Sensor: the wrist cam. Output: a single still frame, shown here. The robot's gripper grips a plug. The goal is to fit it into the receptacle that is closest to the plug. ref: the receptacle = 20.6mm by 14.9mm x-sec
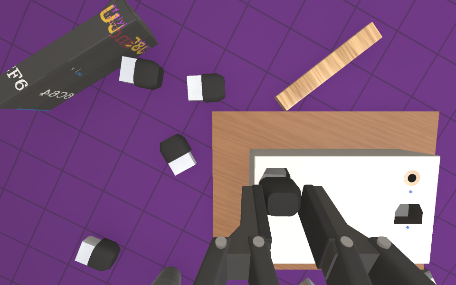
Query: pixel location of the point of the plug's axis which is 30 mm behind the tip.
[282, 203]
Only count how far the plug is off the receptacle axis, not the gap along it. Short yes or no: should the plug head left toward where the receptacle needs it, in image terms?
No
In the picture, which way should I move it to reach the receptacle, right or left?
right
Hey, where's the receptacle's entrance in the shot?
[276, 178]
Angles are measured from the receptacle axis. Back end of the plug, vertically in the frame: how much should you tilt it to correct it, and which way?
4°, up
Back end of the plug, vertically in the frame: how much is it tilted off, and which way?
4°, down
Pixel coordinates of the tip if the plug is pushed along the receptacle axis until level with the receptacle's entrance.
[270, 180]
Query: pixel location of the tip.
[273, 184]
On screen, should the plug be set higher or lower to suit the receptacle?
higher
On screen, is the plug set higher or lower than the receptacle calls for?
lower
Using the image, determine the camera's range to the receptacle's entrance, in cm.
15.9 cm
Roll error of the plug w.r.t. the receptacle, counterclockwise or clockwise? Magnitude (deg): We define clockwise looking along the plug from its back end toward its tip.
0°
